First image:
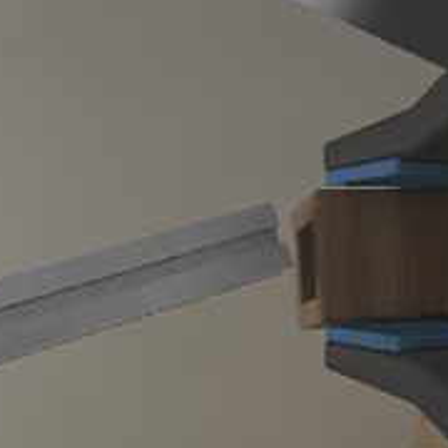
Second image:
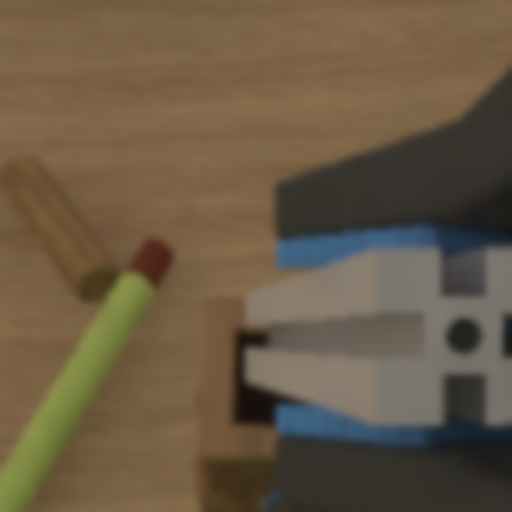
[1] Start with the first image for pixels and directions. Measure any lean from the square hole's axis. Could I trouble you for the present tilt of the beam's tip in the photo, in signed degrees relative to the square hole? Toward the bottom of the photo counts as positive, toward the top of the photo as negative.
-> -15°
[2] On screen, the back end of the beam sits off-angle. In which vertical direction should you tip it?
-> Up
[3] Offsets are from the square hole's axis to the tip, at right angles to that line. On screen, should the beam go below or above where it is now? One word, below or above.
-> below
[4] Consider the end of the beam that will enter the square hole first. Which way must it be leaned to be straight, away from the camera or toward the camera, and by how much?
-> Toward the camera, 8°
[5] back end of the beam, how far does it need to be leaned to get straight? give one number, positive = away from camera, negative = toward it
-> +8°
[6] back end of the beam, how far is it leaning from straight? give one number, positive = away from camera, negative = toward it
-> -8°
